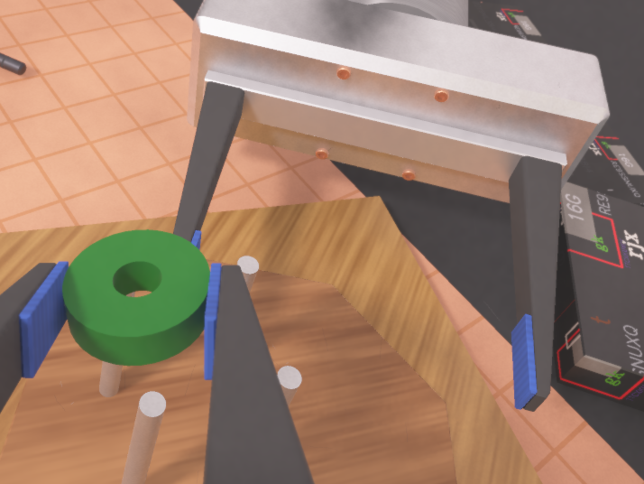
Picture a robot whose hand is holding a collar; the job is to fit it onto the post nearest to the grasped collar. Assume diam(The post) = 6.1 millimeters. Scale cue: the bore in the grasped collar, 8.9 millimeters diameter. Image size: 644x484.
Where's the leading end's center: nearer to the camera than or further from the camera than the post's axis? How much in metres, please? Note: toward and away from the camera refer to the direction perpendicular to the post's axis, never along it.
nearer, 0.0009 m
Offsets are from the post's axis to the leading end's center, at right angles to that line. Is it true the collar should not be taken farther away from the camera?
No
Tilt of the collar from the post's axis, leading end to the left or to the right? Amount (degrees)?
right, 11.6 deg
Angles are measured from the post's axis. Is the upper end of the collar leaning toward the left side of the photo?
Yes
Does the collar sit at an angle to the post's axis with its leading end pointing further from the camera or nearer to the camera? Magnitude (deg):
nearer, 7.0 deg
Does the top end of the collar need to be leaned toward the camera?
Yes
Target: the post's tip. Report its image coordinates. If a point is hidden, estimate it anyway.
(152, 404)
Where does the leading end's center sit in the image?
(140, 308)
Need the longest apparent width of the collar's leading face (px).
144 px
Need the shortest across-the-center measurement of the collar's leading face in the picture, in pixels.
107 px
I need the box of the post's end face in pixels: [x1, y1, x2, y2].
[139, 391, 165, 416]
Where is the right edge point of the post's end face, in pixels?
(165, 406)
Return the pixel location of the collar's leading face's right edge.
(210, 312)
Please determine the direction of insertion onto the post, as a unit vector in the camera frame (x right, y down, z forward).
[-0.21, 0.72, 0.67]
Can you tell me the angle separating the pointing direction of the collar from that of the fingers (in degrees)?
65.9 deg
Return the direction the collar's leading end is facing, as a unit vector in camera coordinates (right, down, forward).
[-0.02, 0.82, 0.57]
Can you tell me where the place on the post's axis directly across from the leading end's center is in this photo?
(175, 311)
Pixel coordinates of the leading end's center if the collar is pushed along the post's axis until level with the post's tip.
(122, 402)
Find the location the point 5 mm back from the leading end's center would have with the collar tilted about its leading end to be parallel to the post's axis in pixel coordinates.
(143, 292)
